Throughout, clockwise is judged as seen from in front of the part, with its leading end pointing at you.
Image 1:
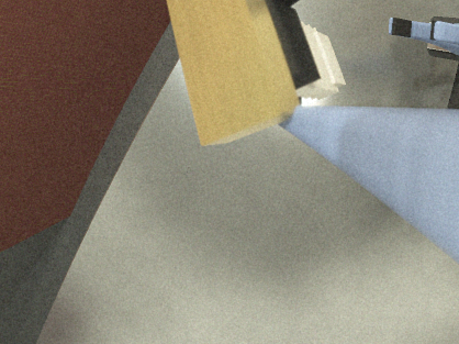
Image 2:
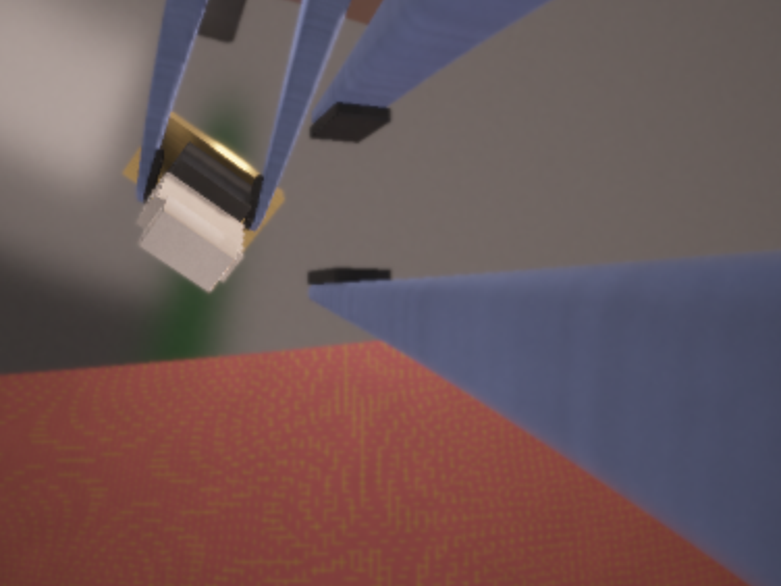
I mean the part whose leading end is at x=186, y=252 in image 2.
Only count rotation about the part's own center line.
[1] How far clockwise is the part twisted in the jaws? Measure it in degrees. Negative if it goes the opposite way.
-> 21
